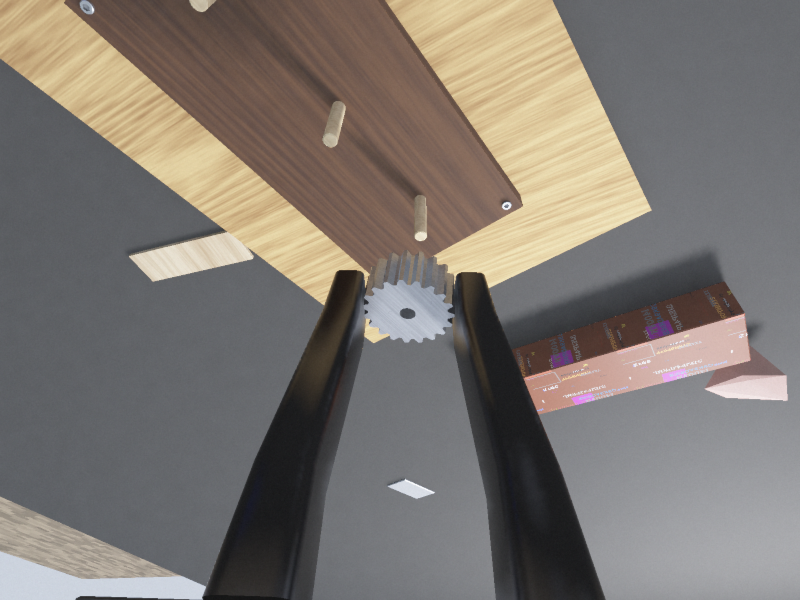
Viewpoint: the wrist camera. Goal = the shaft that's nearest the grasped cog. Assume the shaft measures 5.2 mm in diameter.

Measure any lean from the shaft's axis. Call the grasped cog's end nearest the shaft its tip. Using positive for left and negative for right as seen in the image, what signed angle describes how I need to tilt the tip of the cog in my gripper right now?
5°
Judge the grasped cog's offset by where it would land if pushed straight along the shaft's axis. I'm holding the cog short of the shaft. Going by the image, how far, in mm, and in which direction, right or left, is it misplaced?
3 mm, left
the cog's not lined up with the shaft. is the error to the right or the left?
to the left
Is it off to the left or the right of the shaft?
left
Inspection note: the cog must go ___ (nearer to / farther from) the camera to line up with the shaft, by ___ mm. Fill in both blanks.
Farther from, 5 mm
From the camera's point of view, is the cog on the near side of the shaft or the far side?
The near side.
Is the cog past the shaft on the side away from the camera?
No
